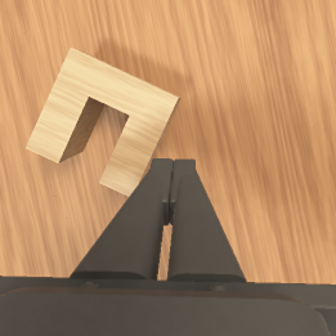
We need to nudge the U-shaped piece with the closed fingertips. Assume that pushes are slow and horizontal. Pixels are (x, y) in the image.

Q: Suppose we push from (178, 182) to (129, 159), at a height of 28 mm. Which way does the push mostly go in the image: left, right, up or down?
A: left

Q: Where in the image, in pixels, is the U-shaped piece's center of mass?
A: (113, 115)

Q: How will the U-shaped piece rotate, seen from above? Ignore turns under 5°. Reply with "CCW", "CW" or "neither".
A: CW
